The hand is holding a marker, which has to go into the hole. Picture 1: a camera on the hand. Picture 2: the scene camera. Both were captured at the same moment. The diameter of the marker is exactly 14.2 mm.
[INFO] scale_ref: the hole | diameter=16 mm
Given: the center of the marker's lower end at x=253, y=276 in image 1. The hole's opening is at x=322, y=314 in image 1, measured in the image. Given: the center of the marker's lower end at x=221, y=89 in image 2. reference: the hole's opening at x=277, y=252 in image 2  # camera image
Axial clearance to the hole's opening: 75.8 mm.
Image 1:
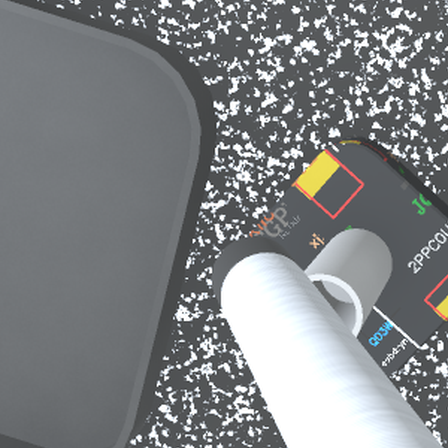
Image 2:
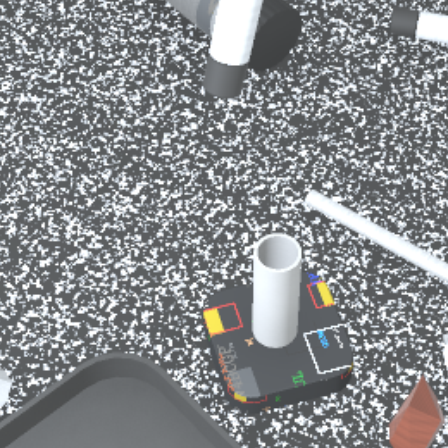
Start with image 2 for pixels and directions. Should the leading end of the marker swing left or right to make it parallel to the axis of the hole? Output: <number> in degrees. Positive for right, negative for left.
11
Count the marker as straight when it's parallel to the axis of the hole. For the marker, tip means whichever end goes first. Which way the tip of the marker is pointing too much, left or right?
It points too much to the left.
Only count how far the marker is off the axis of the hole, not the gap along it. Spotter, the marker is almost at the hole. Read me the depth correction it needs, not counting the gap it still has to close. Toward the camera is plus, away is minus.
+15.9 mm
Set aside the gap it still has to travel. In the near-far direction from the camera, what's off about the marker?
It's too far from the camera.
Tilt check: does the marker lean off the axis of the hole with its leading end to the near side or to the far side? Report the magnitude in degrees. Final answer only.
Near side, 18°
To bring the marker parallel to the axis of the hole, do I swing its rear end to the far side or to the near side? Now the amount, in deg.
Near side, 18°
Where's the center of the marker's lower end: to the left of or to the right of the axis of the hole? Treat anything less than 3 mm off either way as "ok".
Left
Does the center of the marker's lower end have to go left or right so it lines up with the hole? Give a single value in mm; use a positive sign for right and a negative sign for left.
21.4
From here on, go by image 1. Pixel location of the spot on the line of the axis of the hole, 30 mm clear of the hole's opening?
x=296, y=350
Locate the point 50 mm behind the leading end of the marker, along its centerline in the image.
x=306, y=362
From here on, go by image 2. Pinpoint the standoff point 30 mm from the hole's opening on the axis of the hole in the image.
x=279, y=205
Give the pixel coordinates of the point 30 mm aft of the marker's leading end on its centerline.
x=238, y=14
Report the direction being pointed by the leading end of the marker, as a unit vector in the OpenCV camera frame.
[-0.21, 0.82, 0.53]
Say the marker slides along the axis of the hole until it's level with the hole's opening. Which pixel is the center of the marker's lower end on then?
x=223, y=219
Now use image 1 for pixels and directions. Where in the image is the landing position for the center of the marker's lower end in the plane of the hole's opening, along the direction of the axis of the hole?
x=330, y=199
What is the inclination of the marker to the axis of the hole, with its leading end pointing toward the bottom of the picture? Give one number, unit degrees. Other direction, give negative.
-1
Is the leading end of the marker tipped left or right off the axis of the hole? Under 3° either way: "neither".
Left
